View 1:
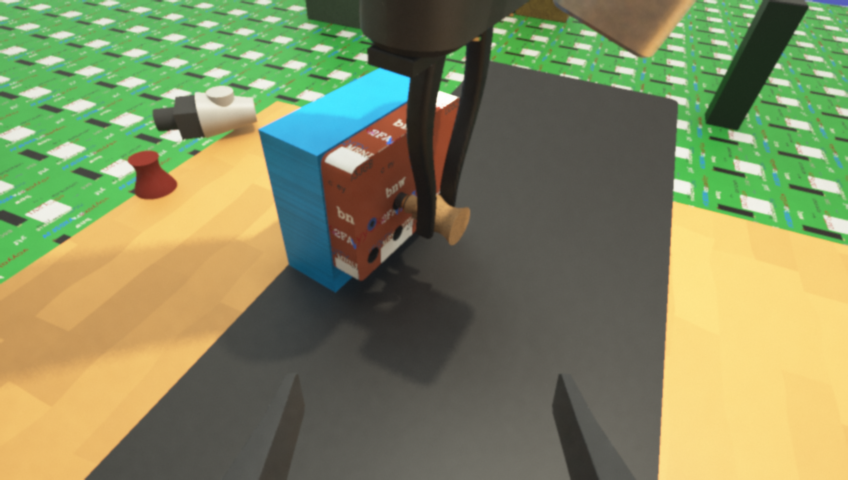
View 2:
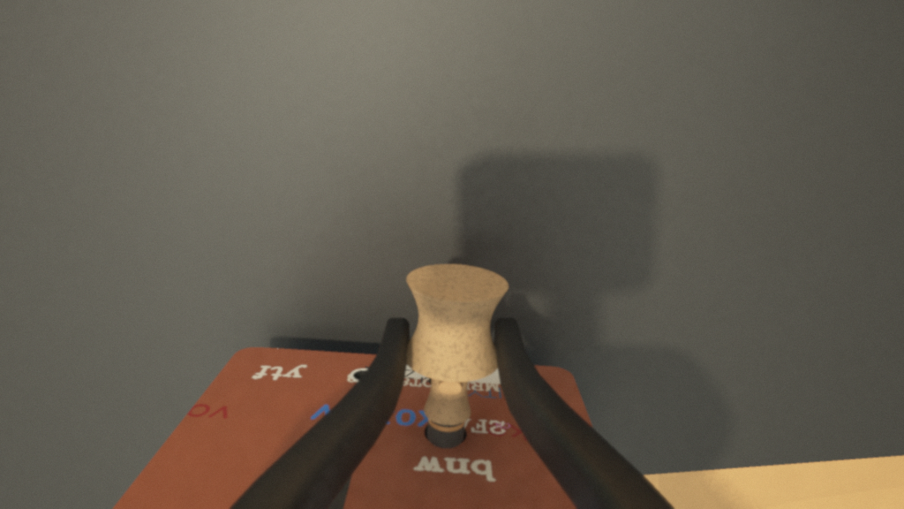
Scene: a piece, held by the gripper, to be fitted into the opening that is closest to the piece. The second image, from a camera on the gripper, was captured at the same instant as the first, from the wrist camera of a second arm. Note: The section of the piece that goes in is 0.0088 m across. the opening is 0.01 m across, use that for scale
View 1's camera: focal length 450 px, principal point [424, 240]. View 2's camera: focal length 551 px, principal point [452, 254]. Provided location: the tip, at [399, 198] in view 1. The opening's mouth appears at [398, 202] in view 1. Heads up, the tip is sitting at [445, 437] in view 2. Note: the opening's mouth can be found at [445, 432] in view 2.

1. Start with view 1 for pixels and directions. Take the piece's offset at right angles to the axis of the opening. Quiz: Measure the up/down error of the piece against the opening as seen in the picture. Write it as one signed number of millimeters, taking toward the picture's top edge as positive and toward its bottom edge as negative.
+2.0 mm
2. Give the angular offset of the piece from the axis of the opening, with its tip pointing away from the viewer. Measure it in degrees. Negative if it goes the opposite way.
0.0
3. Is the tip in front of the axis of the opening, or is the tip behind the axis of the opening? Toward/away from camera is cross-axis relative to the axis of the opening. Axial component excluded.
In front
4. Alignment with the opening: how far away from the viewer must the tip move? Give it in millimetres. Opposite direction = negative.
1.9
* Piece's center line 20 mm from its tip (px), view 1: [427, 212]
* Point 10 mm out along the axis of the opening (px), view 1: [412, 208]
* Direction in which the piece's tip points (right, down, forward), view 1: [-0.83, -0.40, 0.38]
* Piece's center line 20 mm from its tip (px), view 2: [451, 364]
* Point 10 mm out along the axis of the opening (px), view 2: [448, 397]
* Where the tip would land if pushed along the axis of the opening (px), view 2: [445, 439]
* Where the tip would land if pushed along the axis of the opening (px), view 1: [398, 198]
